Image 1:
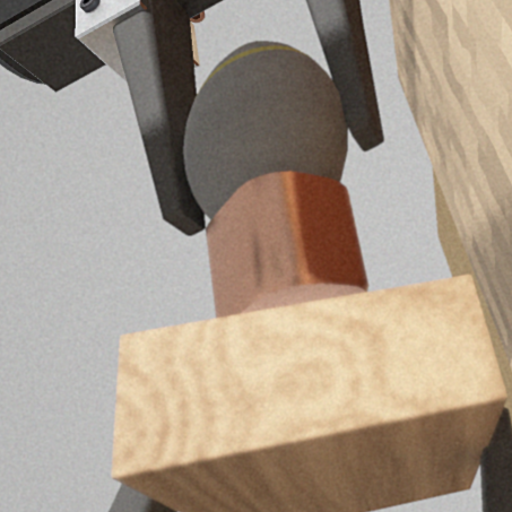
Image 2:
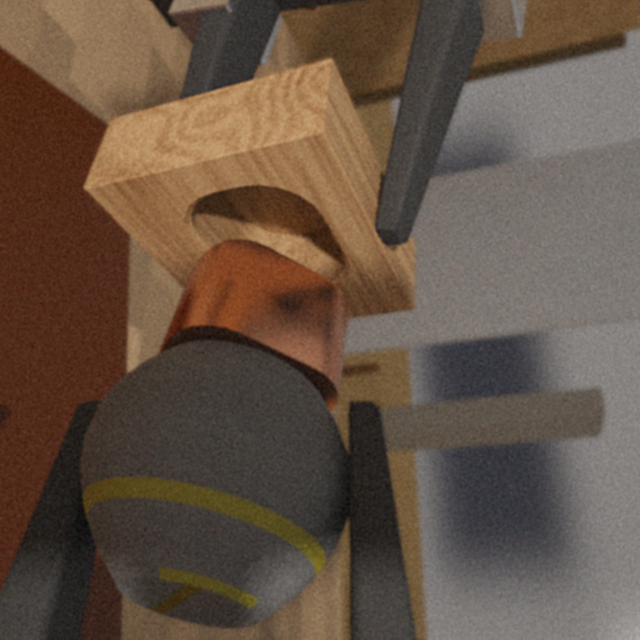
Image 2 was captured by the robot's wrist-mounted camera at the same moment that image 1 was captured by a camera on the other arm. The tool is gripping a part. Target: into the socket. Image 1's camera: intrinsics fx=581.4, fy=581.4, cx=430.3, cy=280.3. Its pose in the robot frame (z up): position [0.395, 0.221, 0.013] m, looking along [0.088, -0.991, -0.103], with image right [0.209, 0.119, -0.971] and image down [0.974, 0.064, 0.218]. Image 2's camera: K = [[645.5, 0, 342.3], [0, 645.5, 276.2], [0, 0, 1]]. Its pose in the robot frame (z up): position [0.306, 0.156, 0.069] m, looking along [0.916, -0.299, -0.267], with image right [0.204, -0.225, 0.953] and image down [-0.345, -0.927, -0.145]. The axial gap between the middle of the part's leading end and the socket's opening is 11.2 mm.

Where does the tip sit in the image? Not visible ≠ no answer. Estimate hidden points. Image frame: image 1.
[293, 314]
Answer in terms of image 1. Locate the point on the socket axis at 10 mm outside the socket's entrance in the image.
[308, 321]
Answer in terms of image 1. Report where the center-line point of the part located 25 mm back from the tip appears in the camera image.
[272, 185]
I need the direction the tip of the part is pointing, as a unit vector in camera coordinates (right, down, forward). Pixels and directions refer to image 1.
[0.23, 0.92, -0.32]
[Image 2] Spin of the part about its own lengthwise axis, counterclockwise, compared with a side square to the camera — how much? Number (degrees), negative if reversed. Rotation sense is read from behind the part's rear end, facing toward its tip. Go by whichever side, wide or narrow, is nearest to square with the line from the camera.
-18
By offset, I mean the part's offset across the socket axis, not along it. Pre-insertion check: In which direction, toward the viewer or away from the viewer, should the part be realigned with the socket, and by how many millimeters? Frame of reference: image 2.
Away from the viewer, 2.0 mm
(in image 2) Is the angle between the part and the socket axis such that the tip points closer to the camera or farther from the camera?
Farther
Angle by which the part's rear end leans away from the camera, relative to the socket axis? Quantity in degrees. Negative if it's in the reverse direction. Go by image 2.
-10
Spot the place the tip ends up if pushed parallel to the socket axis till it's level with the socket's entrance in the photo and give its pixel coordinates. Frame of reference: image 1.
[300, 376]
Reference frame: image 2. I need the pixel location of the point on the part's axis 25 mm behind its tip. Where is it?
[238, 417]
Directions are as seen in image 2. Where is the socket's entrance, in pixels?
[269, 248]
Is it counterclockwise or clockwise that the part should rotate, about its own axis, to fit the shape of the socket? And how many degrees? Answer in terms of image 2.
38 deg clockwise
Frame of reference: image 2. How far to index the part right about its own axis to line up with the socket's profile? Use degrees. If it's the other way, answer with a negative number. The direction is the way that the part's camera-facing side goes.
38
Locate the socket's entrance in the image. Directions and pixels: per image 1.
[315, 376]
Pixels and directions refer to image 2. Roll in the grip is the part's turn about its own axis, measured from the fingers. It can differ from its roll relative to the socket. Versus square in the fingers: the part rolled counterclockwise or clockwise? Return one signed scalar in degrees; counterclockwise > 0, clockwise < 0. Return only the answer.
-32
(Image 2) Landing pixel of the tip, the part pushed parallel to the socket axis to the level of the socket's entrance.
[278, 242]
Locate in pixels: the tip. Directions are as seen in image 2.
[270, 294]
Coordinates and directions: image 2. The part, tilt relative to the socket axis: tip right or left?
Right
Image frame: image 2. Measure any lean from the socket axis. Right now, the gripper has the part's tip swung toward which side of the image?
Right
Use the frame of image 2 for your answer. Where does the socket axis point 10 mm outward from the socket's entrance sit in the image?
[262, 293]
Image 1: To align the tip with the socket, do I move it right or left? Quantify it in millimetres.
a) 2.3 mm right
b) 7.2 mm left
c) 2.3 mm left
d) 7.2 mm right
a
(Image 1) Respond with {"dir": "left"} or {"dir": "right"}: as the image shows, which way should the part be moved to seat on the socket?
{"dir": "right"}
